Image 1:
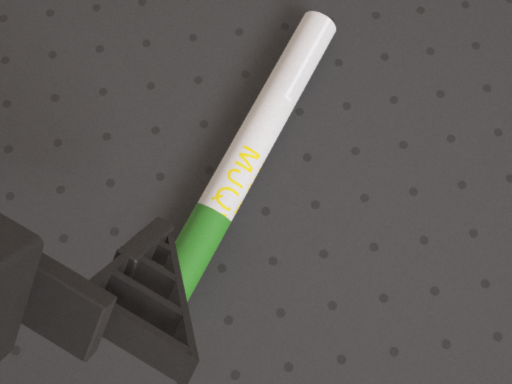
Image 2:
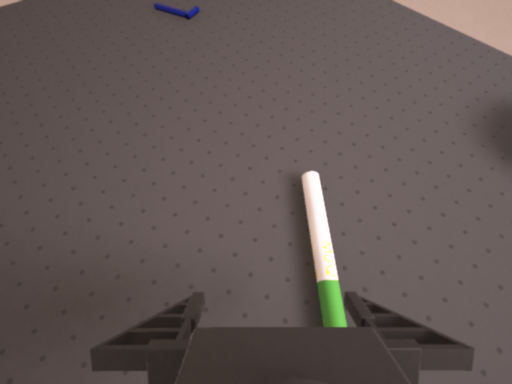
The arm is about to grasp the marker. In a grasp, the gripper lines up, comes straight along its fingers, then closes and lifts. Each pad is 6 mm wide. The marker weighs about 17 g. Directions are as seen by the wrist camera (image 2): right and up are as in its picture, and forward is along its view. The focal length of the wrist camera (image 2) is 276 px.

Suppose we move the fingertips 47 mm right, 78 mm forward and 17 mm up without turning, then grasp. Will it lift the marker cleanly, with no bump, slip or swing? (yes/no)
yes
